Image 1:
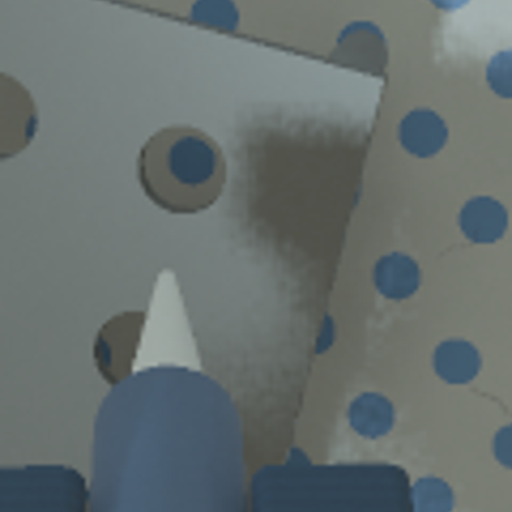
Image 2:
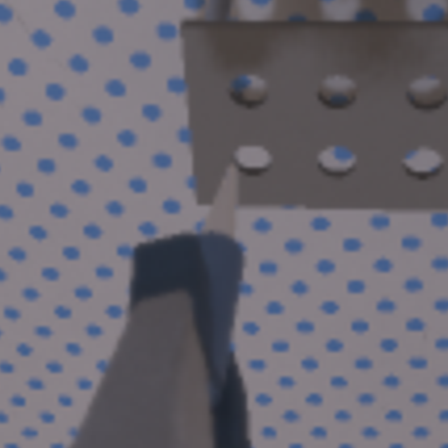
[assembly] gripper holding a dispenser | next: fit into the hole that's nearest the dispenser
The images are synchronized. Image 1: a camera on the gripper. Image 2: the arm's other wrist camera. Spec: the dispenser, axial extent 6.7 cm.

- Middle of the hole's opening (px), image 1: (182, 170)
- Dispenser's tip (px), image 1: (166, 278)
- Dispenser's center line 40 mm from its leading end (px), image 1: (168, 477)
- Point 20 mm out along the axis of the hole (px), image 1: (130, 223)
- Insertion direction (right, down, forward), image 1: [0.21, -0.26, 0.94]
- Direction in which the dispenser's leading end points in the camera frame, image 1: [0.00, -0.33, 0.94]
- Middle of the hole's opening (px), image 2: (248, 91)
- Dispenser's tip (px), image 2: (232, 167)
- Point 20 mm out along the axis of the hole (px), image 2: (239, 154)
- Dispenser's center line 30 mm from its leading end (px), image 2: (214, 251)
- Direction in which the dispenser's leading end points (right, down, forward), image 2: [0.12, -0.48, 0.87]
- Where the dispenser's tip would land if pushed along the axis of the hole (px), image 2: (248, 68)
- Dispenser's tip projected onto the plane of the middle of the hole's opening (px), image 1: (242, 188)
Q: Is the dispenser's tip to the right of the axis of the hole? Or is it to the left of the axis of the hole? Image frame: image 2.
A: Left
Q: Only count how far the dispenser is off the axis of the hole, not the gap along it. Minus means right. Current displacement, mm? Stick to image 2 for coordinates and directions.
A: 0.8 mm
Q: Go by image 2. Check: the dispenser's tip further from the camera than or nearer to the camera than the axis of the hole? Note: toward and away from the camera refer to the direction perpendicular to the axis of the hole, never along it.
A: Nearer
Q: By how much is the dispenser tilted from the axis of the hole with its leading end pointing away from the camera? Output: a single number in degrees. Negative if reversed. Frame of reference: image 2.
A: 12.9
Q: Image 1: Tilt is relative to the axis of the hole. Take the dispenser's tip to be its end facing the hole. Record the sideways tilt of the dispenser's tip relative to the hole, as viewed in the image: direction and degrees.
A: Left, 12.4°
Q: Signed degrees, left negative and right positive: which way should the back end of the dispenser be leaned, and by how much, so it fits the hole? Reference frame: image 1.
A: -12.4°
